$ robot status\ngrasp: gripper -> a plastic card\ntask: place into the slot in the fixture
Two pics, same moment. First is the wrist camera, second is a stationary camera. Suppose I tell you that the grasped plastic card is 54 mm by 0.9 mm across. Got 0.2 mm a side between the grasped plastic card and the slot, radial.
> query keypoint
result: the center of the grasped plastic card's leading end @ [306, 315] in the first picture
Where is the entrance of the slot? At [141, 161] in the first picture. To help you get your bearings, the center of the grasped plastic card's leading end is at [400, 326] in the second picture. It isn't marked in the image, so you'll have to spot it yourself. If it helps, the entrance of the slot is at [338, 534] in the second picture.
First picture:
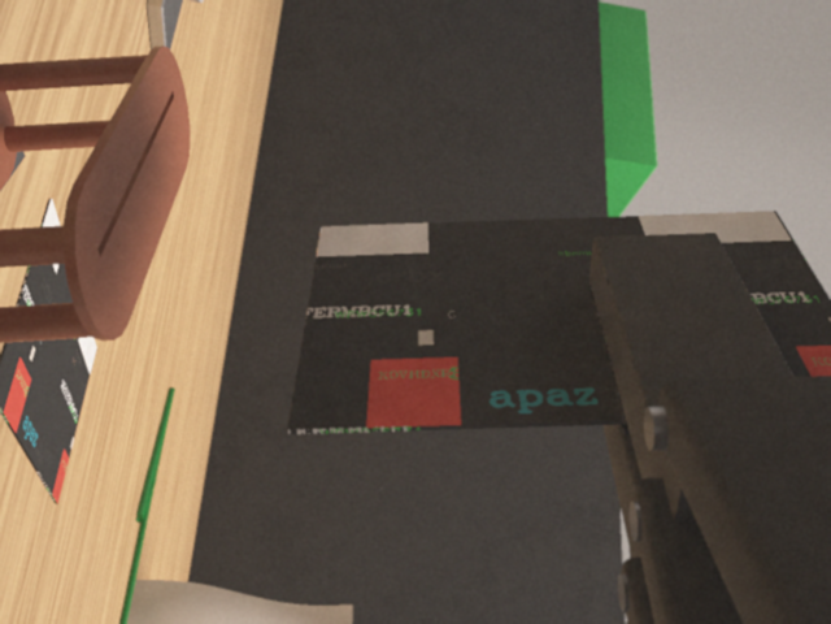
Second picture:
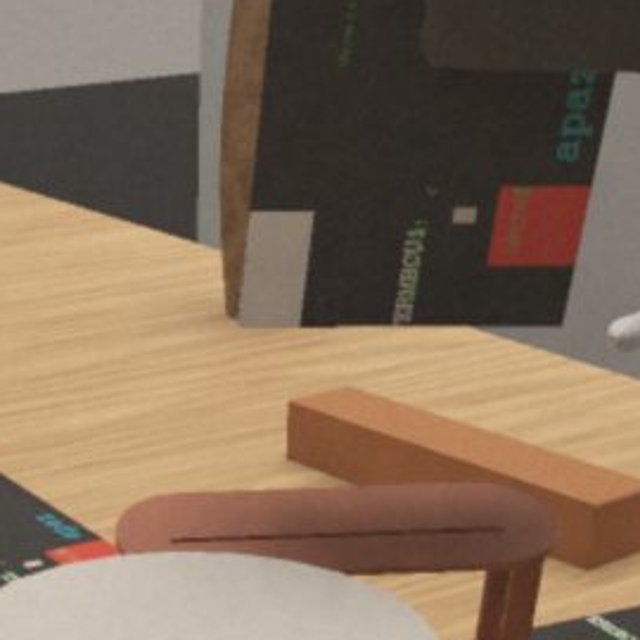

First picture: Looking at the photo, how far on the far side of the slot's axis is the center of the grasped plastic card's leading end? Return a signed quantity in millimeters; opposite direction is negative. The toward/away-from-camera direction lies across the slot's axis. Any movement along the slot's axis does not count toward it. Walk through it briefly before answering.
The first picture: tip at [306, 315], slot at [141, 161]
The second picture: tip at [400, 326], slot at [338, 534]
Let g be the gap along the axis, d the offset away from the first picture's camera, and s the offset downward in the first picture
s ≈ 26.7 mm
In the first picture it looks 23.1 mm out along the axis: 0.96 g + 0.29 d - 0.03 s = 23.1
In the second picture it looks 6.6 mm across the axis (right is positive): -0.95 d + 0.31 s = 6.6
Solving: g = 24.4 mm, d = 1.8 mm
=> 1.8

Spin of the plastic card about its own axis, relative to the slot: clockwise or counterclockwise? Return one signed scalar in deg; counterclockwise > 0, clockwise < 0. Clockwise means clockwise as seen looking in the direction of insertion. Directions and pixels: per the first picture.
1

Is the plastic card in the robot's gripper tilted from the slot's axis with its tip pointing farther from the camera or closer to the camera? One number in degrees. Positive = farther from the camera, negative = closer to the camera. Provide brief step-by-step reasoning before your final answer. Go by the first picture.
If it were straight, the plastic card would be seen about 83° from end-on
It's seen about 81° from end-on
Its back end leans 83 - 81 = 2° closer to the camera, so its tip points farther from the camera
=> 2

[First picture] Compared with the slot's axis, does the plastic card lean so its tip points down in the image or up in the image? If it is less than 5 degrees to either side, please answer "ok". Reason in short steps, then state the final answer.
Tip at [306, 315]
50 mm back along its center line: [608, 305]
If it were straight, that would be at [606, 297]
The difference has a component of 7.6 px down in the image
At about 6.02 px/mm, that's 7.6 / 6.02 = 1.3 mm
Its back end leans asin(1.3 / 50) = 1° that way, so its tip points up in the image
=> ok

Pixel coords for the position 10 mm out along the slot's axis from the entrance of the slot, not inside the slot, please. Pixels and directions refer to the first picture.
[203, 157]

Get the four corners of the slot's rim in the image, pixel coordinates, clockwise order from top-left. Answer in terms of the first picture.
[171, 92], [173, 99], [102, 253], [99, 245]

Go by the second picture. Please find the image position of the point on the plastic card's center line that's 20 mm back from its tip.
[418, 213]

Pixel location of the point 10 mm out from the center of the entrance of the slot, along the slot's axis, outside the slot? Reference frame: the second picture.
[343, 482]

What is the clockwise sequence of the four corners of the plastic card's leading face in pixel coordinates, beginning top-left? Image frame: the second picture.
[245, 325], [552, 325], [553, 327], [246, 328]

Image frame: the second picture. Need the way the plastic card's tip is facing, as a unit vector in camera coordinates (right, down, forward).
[-0.04, 0.81, 0.59]

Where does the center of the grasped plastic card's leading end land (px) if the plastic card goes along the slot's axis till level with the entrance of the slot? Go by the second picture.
[385, 454]

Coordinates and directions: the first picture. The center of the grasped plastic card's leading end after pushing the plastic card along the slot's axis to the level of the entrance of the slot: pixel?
[160, 324]
